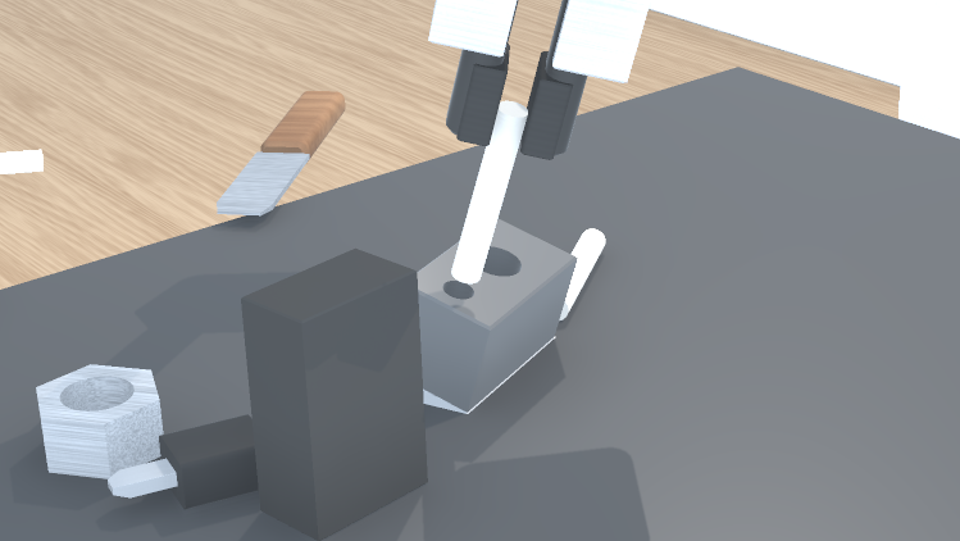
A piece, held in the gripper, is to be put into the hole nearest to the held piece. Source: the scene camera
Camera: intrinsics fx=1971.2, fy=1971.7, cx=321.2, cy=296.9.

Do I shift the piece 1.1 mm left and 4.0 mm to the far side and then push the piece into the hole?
Yes. It's already straight, so go ahead.

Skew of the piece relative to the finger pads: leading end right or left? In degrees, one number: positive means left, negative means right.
1
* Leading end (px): (465, 274)
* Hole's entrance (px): (458, 289)
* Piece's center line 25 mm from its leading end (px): (483, 212)
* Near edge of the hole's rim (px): (456, 298)
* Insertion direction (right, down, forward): [-0.18, 0.81, 0.55]
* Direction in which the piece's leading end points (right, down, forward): [-0.19, 0.80, 0.57]
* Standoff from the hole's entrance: 8.9 mm
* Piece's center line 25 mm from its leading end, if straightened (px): (482, 210)
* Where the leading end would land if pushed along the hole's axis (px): (459, 297)
